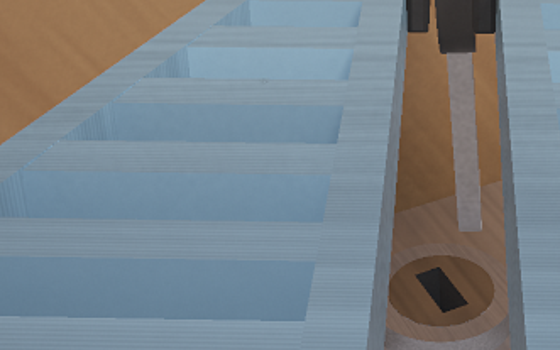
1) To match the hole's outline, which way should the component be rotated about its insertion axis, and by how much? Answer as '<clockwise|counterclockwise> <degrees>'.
counterclockwise 27.9

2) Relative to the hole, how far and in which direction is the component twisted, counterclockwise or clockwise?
It's twisted 27.9° clockwise.

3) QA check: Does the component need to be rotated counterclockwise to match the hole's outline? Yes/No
Yes

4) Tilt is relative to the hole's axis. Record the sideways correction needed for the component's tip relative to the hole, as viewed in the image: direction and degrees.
Left, 2.6°

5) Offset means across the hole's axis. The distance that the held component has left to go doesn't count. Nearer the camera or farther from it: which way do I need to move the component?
Nearer the camera.

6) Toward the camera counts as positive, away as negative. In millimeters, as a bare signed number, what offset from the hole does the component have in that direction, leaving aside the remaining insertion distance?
-1.1

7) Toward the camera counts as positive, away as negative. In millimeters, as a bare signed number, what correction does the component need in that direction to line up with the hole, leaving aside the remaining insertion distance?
1.1

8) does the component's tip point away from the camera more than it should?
yes

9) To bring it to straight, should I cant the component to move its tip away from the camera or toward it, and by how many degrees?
Tip toward the camera, 7.4°

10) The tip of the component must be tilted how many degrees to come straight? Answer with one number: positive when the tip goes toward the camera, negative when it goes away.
+7.4°

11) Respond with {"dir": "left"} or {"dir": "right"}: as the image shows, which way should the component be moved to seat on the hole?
{"dir": "left"}
